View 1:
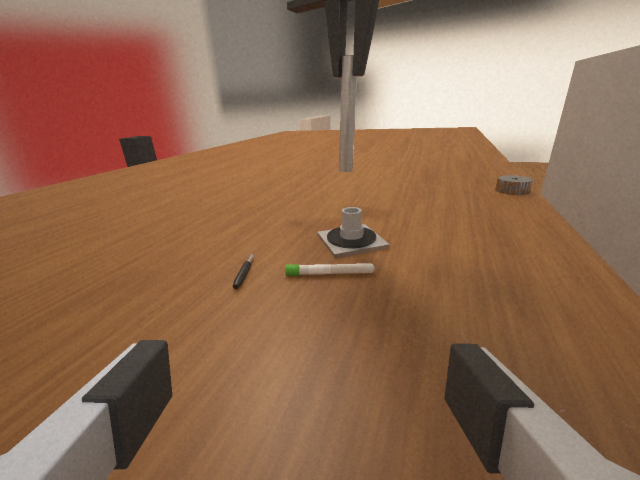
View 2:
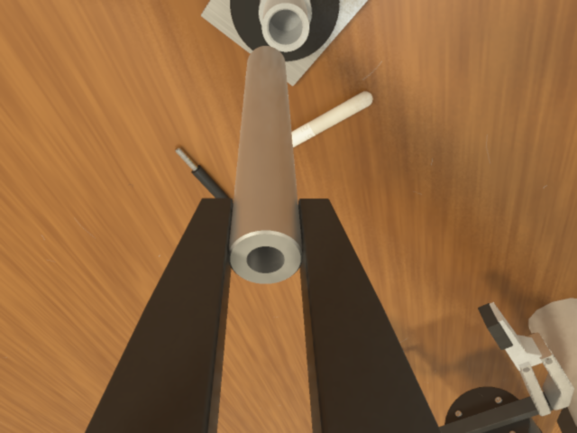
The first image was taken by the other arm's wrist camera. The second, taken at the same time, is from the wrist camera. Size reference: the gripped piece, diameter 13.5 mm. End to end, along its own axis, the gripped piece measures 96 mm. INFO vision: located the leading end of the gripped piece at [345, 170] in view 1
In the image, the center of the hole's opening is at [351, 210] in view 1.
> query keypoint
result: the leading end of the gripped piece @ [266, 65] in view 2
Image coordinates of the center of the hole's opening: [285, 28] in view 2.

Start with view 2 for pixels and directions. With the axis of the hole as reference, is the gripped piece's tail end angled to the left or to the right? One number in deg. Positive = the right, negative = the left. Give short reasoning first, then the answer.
Tip at [266, 65]
50 mm back along its center line: [266, 134]
If it were straight, that would be at [261, 144]
The difference has a component of 4.5 px to the right
At about 3.78 px/mm, that's 4.5 / 3.78 = 1.2 mm
Its tail end leans asin(1.2 / 50) = 1° that way, so its tip points to the left
Answer: 1
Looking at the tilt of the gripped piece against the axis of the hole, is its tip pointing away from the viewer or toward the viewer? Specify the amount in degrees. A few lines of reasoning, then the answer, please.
Tip at [266, 65]
50 mm back along its center line: [266, 134]
If it were straight, that would be at [261, 144]
The difference has a component of 9.2 px toward the viewer
At about 3.23 px/mm, that's 9.2 / 3.23 = 2.8 mm
Its tail end leans asin(2.8 / 50) = 3° that way, so its tip points away from the viewer
Answer: 3° away
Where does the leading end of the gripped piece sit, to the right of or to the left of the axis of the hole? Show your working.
Tip at [266, 65], hole at [285, 28]
Gap along the axis ≈ 38.9 mm
Pushed straight in, it lands at [268, 26]
Its miss has a component of 16.9 px to the left
Scale that way ≈ 2.39 px/mm
Offset = 16.9 / 2.39 = 7.1 mm
Answer: left
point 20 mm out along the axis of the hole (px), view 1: [351, 190]
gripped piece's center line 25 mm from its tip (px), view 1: [346, 143]
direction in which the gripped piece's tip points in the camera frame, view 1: [0.00, 0.92, 0.38]
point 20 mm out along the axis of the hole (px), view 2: [286, 46]
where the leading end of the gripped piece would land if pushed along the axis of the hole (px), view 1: [345, 208]
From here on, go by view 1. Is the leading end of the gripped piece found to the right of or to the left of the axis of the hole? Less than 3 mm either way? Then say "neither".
left
